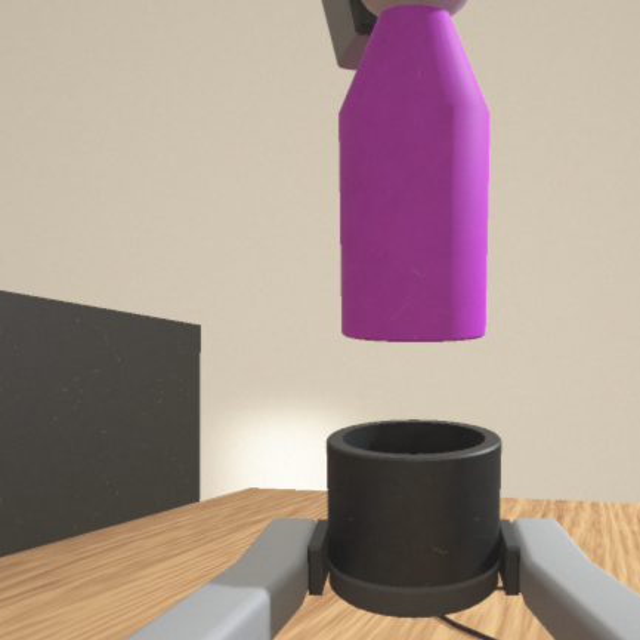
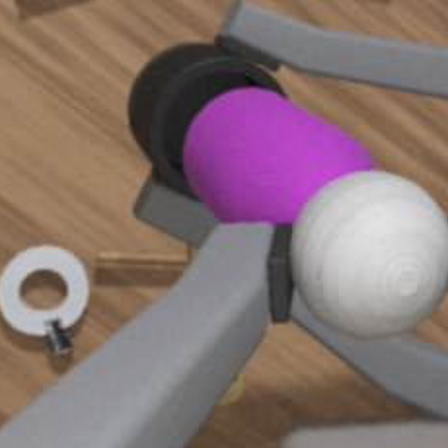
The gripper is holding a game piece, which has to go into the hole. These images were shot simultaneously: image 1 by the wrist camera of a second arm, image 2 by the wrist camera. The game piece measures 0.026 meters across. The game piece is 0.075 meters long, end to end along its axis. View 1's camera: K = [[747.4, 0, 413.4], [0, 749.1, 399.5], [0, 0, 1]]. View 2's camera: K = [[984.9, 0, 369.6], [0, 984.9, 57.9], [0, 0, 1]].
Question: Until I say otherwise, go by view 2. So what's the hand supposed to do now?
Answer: It's lined up and straight, so guide it straight in.
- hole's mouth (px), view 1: [413, 436]
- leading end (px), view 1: [413, 335]
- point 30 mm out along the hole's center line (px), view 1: [413, 271]
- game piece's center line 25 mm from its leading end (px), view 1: [414, 191]
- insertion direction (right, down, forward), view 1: [0.00, 0.98, 0.18]
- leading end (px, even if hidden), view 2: [246, 151]
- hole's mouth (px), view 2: [223, 131]
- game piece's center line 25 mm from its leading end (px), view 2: [286, 183]
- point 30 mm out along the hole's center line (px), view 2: [262, 164]
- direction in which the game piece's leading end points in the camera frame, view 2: [-0.39, -0.14, 0.91]
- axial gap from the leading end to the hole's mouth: 19 mm
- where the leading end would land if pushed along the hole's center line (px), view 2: [223, 131]
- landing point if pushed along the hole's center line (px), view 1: [413, 436]
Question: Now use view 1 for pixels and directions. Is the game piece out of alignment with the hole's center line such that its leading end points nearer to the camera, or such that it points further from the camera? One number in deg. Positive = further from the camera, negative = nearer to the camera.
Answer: 0
